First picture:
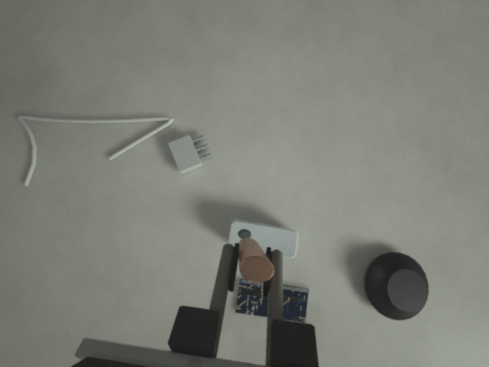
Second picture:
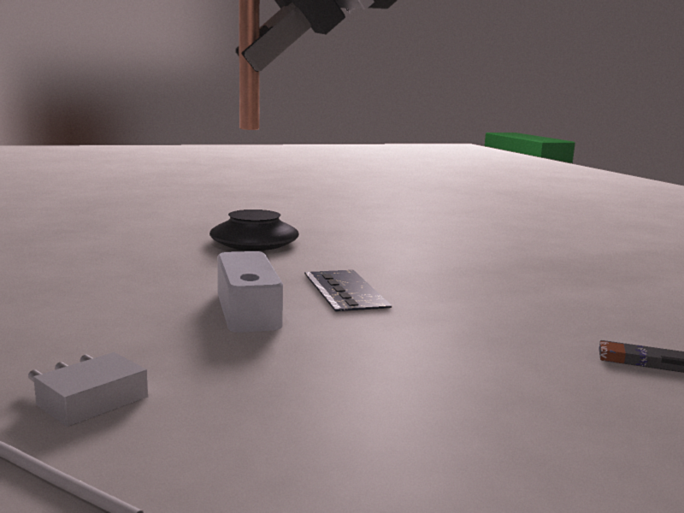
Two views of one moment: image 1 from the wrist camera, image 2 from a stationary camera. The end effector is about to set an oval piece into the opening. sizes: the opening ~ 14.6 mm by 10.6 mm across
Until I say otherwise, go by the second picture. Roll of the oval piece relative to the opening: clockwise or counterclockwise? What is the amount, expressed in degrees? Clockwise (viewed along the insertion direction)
3 deg counterclockwise
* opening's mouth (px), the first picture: (244, 234)
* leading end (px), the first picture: (248, 245)
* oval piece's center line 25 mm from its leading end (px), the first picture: (250, 251)
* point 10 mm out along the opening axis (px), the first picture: (244, 235)
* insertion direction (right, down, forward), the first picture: [-0.04, 0.13, 0.99]
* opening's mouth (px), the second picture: (249, 277)
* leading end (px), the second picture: (249, 128)
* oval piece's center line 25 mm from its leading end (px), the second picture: (249, 80)
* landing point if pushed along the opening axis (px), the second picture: (249, 277)
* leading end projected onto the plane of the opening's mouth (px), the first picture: (244, 234)
